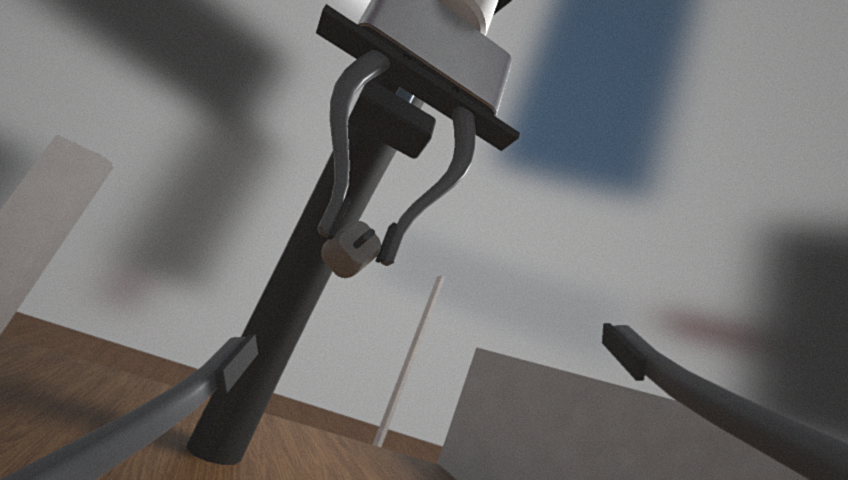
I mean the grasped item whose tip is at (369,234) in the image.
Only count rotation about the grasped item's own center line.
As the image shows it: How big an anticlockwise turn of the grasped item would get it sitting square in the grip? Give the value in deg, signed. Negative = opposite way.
+26
